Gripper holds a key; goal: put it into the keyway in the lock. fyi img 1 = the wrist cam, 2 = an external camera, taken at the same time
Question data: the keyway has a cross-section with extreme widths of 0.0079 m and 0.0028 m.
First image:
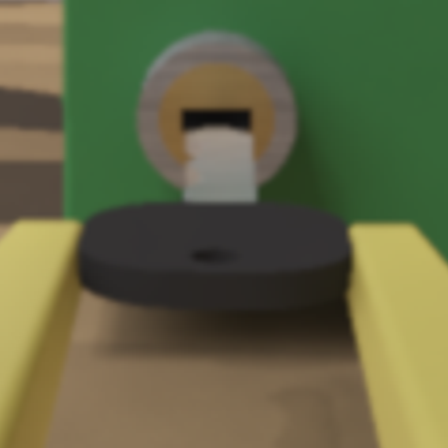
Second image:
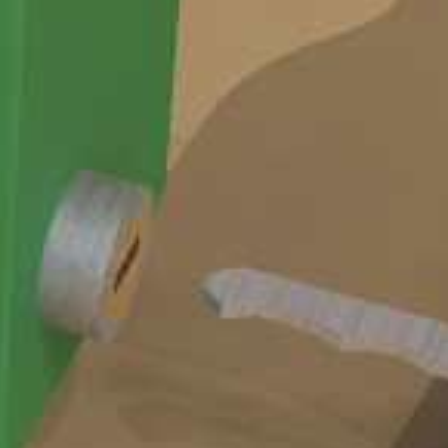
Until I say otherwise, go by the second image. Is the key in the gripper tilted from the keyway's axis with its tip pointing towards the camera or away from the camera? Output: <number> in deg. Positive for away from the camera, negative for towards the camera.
0
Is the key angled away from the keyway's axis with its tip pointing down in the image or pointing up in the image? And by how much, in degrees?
0°
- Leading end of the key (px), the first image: (217, 138)
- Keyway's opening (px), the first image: (216, 120)
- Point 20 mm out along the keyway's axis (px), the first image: (216, 159)
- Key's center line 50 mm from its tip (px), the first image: (215, 268)
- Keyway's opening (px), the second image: (126, 264)
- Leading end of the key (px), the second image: (205, 286)
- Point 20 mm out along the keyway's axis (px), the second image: (296, 311)
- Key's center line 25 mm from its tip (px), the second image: (420, 346)
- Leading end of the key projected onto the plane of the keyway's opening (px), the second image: (126, 264)
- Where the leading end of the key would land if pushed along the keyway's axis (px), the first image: (217, 121)
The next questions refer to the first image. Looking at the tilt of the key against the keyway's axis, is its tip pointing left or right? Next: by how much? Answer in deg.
0°
